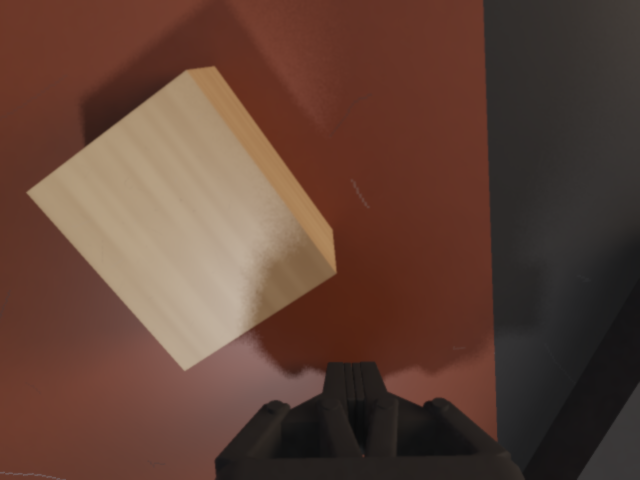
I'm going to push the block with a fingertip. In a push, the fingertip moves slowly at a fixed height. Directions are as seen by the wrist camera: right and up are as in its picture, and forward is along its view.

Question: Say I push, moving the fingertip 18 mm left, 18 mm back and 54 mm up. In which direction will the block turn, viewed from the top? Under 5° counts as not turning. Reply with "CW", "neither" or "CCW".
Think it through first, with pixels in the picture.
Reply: The push goes from (351, 388) to (294, 221).
In the picture, it goes mostly up.
The center of mass is at (200, 213). Projected to the push's height, it's at (206, 204).
The push's line passes right of the center of mass.
Pushing up, right of the center of mass, turns it counterclockwise.
Answer: CCW

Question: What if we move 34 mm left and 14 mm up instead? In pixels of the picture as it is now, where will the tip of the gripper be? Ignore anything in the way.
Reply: (247, 346)

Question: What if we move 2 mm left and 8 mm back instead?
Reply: (348, 395)
